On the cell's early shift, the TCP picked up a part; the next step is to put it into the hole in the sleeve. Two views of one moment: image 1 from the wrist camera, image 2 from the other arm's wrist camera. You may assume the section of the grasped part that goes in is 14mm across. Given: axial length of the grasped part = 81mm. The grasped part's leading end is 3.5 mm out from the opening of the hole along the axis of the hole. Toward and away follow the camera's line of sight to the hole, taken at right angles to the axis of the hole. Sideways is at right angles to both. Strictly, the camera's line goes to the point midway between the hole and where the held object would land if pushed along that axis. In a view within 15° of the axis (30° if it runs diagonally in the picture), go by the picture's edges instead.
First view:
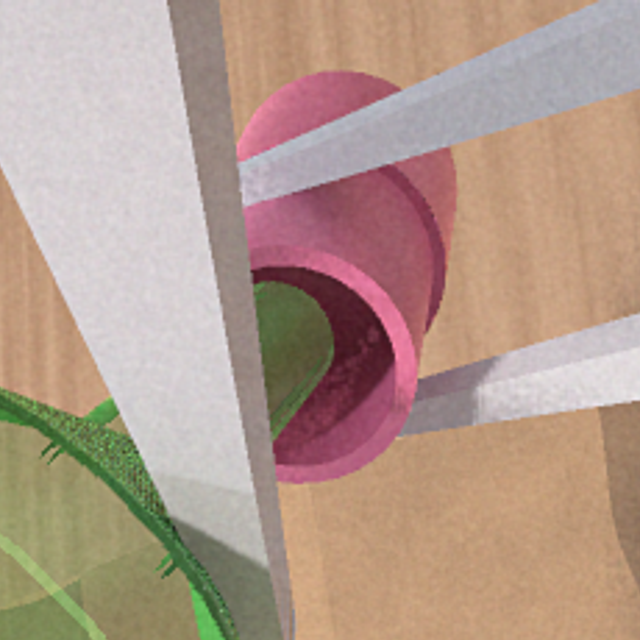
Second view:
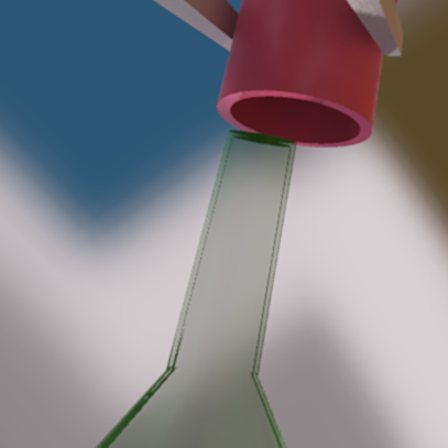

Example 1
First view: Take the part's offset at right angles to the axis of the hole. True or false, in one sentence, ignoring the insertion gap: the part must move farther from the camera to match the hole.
True, it must move farther from the camera.
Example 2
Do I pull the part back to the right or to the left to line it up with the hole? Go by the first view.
right
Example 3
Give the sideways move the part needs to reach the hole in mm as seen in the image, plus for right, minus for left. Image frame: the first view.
+1.9 mm
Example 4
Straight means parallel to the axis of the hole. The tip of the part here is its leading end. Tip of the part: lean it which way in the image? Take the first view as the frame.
Left
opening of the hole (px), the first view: (290, 370)
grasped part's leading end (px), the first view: (280, 337)
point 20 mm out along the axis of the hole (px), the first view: (263, 460)
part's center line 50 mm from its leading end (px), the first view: (51, 570)
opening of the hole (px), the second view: (296, 122)
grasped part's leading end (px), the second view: (263, 137)
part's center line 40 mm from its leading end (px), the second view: (212, 377)
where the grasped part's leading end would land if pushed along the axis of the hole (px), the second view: (267, 118)
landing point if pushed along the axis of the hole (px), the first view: (285, 323)
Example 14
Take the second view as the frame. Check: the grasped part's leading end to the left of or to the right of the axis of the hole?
left
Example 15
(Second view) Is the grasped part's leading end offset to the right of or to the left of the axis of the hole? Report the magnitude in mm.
left, 5.0 mm
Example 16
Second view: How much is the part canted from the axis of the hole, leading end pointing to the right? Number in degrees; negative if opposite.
1
